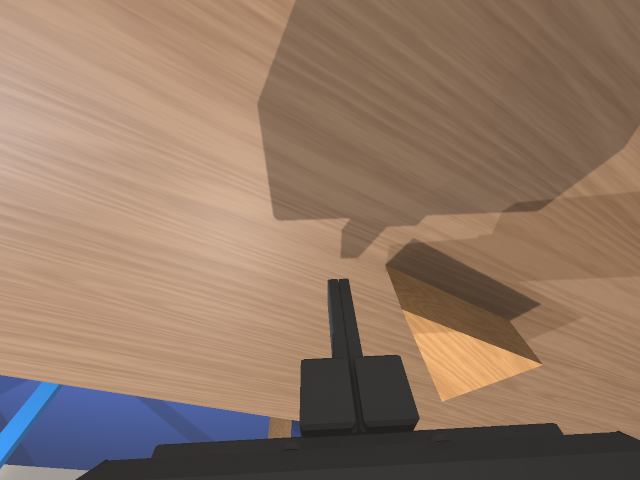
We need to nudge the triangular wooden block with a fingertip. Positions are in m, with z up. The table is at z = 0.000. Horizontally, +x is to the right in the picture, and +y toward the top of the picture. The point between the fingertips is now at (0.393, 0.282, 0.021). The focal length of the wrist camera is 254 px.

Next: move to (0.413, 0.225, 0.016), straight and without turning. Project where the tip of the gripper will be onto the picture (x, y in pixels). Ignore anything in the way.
(364, 348)

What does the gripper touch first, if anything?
Nothing
